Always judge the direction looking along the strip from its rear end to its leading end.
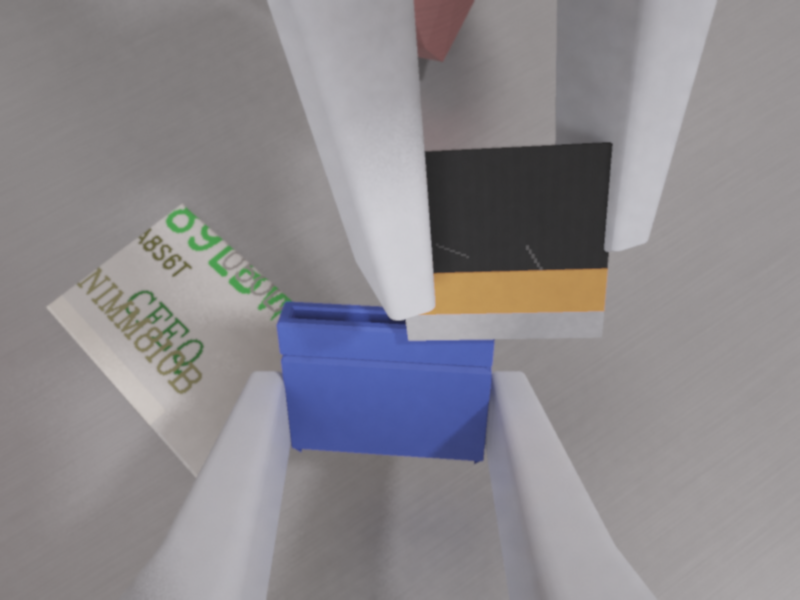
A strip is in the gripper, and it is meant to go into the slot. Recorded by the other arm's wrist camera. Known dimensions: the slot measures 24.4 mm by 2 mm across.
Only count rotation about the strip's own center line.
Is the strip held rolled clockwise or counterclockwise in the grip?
clockwise
